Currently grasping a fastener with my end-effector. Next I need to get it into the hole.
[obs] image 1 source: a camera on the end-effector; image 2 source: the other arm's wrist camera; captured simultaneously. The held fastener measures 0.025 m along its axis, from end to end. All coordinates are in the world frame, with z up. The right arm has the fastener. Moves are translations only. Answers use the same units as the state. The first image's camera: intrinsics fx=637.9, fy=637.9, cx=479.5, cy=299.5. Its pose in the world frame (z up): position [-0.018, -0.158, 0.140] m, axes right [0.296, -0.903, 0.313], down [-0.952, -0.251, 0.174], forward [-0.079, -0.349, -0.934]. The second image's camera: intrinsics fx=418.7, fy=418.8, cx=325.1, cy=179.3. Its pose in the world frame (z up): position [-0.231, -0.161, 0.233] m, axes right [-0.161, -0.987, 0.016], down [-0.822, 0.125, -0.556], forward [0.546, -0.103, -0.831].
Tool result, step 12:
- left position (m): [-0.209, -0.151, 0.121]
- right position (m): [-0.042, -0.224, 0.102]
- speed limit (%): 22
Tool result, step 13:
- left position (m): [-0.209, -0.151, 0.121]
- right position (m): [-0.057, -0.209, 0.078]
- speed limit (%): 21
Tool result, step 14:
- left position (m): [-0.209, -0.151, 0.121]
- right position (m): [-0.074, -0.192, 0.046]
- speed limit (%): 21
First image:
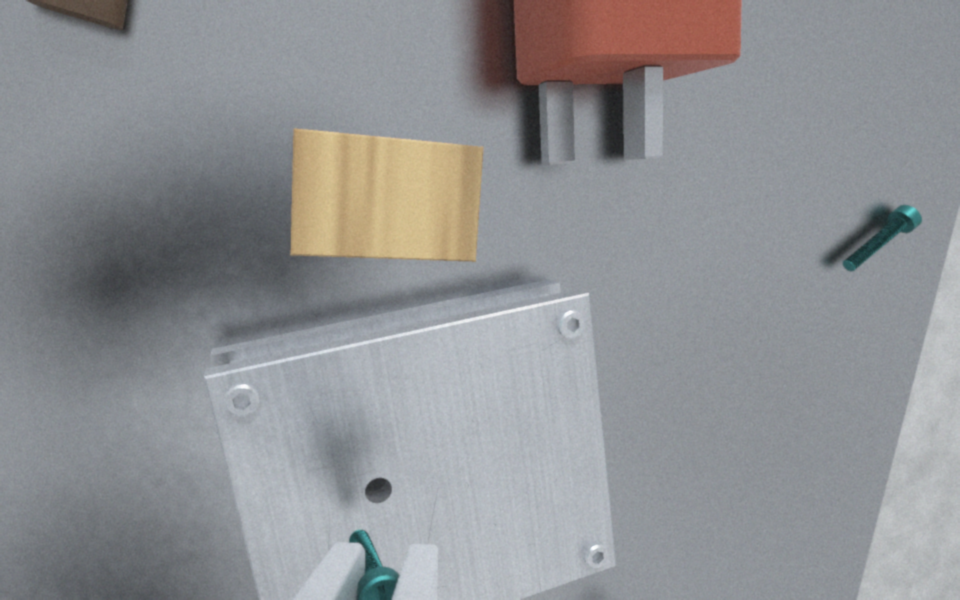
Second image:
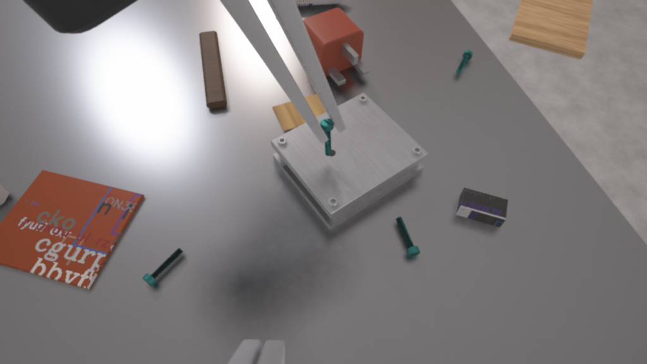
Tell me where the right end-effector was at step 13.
[-0.057, -0.209, 0.078]

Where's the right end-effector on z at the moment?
0.046

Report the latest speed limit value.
21%

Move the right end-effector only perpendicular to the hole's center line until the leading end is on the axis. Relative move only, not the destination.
[0.007, -0.003, 0.000]
